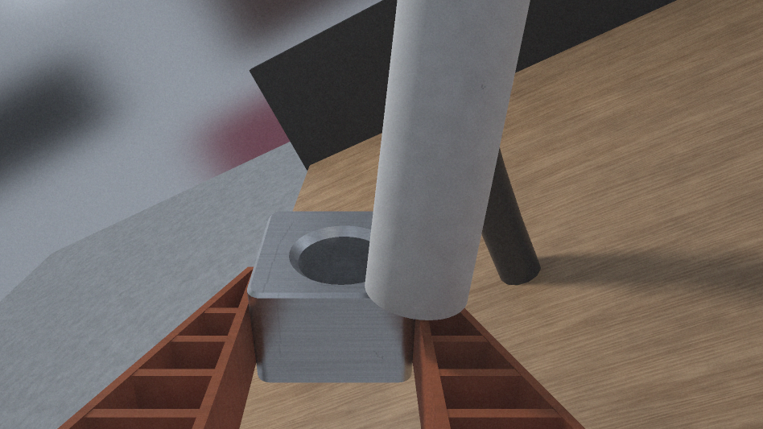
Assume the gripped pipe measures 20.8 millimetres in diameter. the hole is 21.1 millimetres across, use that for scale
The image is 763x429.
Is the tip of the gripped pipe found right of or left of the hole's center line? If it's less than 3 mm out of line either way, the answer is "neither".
right

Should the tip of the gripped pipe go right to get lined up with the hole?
no

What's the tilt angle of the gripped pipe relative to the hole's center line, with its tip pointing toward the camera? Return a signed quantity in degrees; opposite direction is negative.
5

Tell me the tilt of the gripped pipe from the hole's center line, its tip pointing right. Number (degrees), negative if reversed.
-5

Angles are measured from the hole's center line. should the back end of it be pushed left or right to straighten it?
left

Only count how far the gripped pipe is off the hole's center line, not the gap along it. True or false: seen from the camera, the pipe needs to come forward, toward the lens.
False
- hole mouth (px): [343, 252]
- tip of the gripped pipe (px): [416, 289]
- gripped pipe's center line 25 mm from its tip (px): [434, 173]
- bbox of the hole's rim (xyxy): [297, 230, 387, 279]
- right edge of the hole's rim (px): [388, 253]
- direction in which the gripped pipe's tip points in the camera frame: [-0.09, 0.91, 0.41]
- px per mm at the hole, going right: 4.3
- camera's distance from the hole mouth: 12.5 cm
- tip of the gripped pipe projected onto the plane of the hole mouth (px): [415, 299]
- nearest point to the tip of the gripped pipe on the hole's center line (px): [342, 243]
